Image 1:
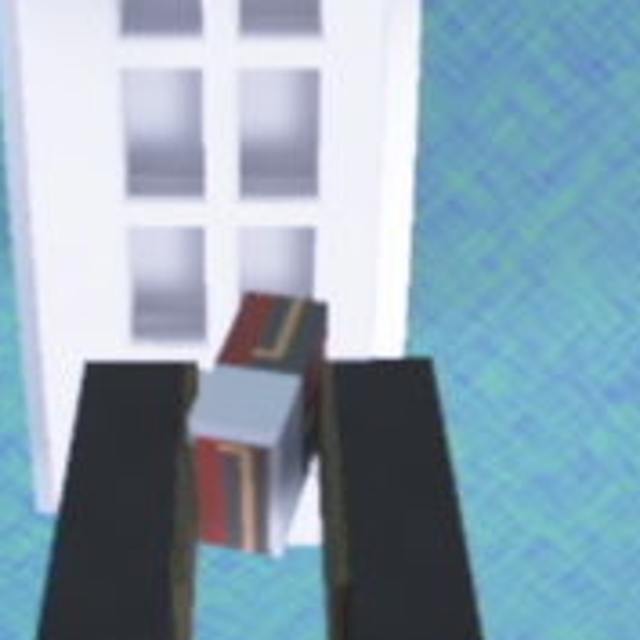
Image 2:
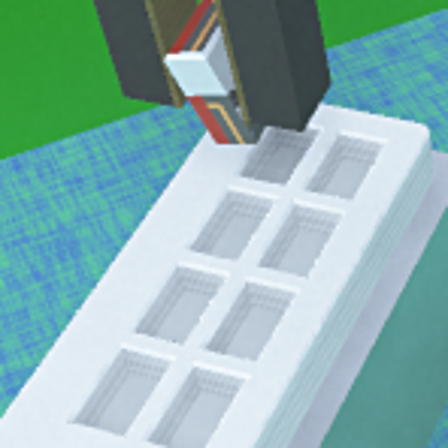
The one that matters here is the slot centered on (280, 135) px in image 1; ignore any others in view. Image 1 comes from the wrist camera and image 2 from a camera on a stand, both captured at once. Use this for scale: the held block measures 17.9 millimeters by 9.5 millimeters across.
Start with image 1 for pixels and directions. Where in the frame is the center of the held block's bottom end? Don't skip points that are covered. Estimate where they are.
[289, 352]

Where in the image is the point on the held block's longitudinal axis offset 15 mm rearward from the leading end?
[257, 436]

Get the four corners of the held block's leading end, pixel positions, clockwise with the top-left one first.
[256, 293], [321, 301], [320, 409], [258, 400]

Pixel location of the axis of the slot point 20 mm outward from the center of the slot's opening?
[282, 197]

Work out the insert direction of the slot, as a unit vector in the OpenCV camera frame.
[0.03, -0.32, 0.95]

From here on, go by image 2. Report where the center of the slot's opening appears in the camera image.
[300, 237]

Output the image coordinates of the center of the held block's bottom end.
[256, 115]

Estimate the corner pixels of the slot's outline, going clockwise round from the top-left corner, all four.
[295, 201], [343, 212], [306, 274], [256, 263]

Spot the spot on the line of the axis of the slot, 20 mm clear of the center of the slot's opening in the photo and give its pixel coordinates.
[288, 172]

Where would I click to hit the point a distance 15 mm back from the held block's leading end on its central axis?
[224, 61]

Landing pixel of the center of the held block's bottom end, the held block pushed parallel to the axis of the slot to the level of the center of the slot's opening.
[285, 264]

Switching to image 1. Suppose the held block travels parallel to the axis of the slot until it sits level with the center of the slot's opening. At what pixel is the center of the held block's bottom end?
[282, 189]

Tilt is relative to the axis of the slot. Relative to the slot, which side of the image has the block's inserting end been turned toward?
Right

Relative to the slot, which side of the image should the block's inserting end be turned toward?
Left

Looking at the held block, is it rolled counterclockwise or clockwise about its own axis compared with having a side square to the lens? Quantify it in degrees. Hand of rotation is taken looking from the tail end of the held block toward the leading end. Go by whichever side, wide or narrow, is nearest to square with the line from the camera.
16 deg counterclockwise

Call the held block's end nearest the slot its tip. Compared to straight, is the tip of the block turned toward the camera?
Yes

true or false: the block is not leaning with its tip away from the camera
true

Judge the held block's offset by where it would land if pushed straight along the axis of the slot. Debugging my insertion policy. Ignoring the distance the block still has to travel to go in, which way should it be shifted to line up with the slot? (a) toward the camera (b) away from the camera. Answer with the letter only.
a

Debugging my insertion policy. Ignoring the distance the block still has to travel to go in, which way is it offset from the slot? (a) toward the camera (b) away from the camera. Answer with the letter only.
b
